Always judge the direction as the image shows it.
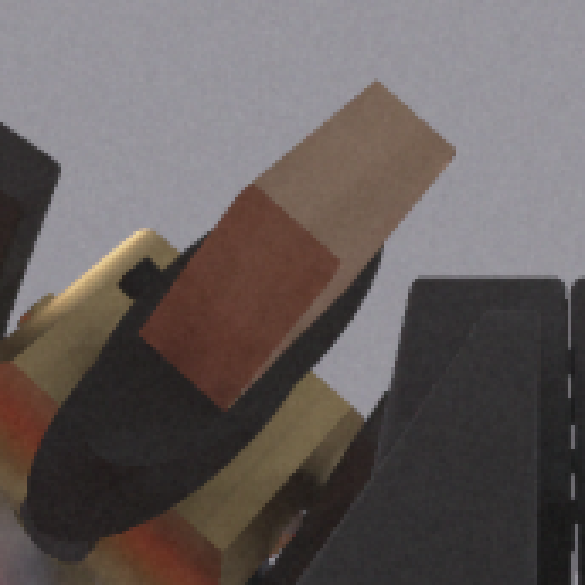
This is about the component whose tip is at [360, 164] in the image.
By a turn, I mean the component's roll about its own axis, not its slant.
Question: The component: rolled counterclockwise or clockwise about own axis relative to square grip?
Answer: Clockwise

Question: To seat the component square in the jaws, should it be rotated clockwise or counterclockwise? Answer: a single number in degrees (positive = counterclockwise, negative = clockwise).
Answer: 4.3
